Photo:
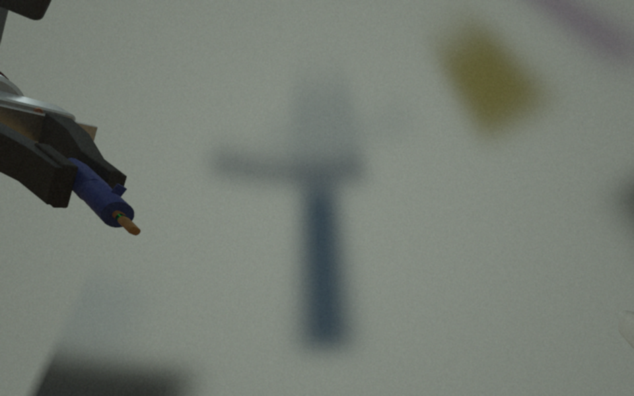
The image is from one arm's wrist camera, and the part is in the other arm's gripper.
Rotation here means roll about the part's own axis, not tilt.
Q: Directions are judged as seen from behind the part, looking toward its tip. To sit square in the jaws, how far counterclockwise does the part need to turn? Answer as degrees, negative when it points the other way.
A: -22
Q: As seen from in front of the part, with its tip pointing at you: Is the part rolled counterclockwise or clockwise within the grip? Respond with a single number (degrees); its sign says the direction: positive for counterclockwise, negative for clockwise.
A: -22
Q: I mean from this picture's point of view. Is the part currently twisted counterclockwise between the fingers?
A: No
